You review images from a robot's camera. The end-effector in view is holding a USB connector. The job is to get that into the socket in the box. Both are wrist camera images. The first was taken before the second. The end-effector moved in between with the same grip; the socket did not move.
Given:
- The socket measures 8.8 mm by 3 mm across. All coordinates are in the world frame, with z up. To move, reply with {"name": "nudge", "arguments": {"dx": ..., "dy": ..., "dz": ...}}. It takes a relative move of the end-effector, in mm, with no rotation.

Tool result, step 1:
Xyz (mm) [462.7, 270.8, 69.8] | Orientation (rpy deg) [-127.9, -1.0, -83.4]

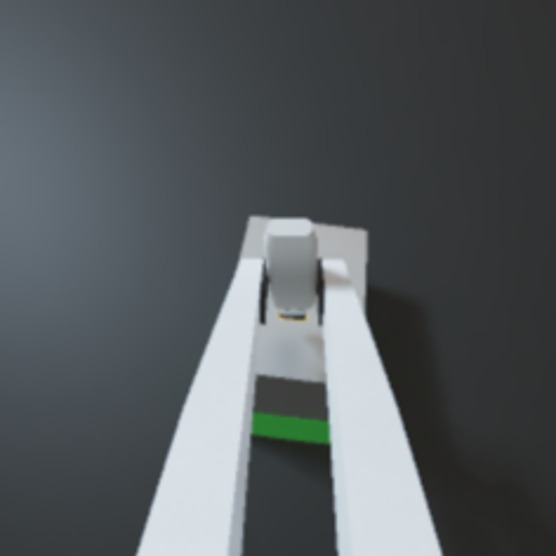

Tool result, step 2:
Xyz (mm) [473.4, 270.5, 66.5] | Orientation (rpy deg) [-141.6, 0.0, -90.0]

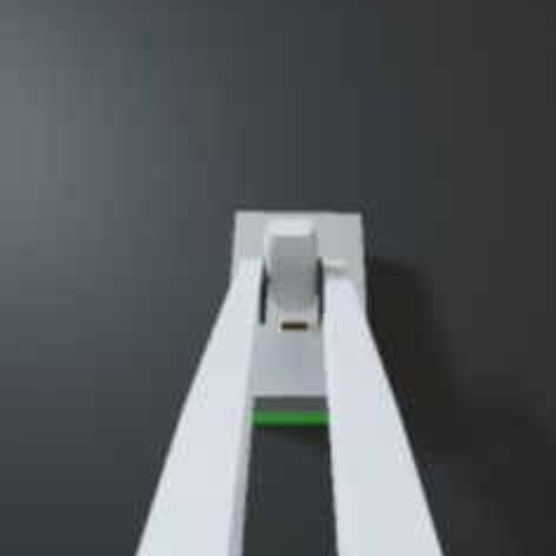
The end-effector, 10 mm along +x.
{"name": "nudge", "arguments": {"dx": 10.0, "dy": 0.0, "dz": 0.0}}
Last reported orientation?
[-141.6, 0.0, -90.0]
